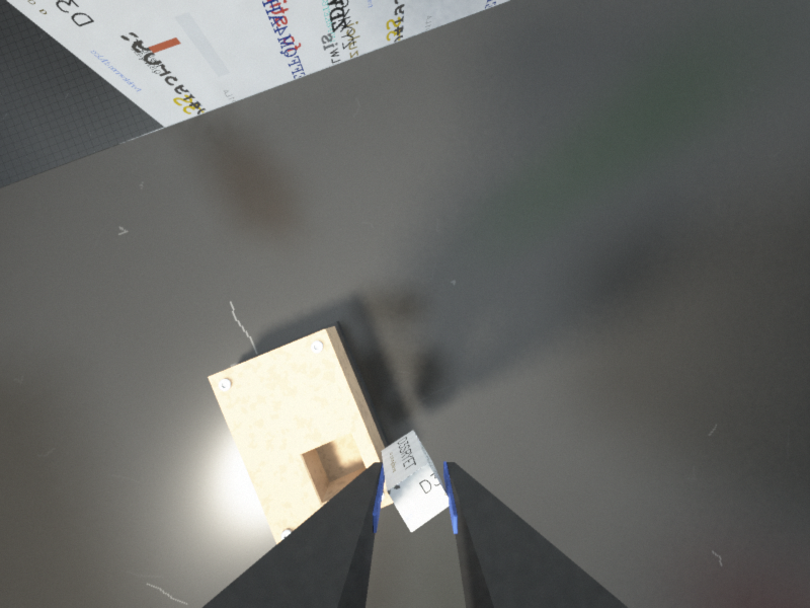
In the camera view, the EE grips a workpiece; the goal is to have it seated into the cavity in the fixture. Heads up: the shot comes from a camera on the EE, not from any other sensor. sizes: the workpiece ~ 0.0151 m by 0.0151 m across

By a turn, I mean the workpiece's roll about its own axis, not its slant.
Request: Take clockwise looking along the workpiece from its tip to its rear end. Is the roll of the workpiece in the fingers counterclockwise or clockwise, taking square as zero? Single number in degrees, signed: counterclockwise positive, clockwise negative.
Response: -30.5
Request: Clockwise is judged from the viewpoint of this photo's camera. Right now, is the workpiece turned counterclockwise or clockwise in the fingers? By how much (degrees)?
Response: counterclockwise, 30.5°
